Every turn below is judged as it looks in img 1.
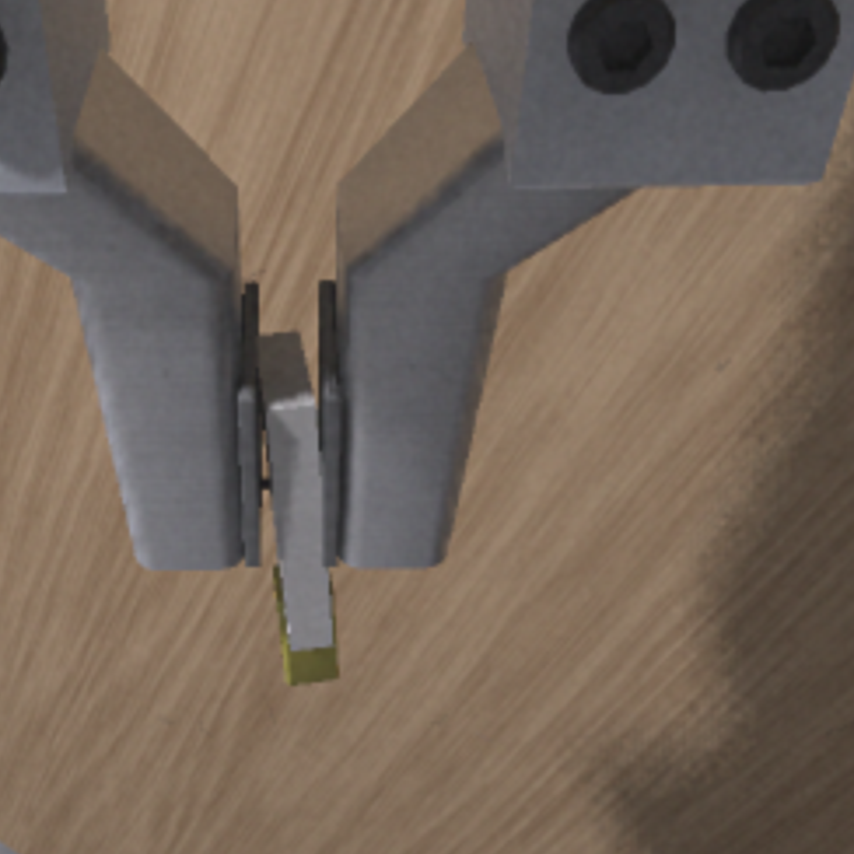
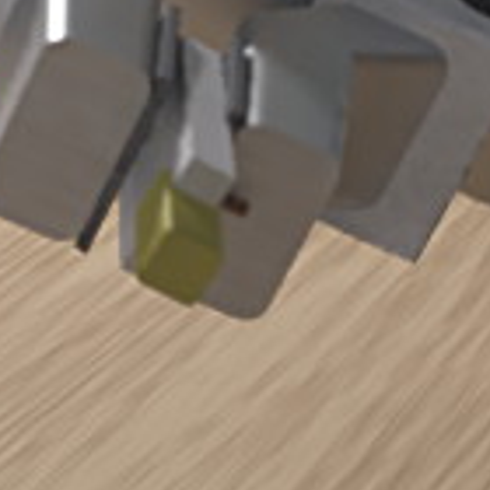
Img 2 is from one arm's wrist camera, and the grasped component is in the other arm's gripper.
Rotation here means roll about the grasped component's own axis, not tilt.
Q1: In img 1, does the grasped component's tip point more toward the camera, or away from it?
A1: away
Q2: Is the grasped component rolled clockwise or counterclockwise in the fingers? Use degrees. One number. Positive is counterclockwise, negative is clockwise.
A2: +6
